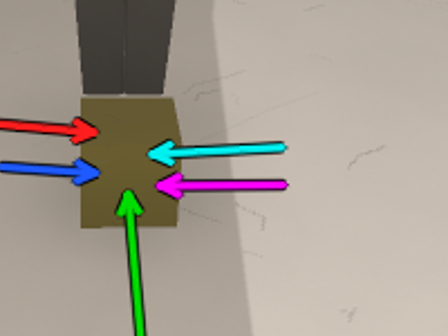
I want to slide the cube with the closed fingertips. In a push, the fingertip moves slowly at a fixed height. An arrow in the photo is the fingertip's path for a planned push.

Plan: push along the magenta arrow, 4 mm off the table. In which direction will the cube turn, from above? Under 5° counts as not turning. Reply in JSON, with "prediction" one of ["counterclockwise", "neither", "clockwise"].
{"prediction": "neither"}
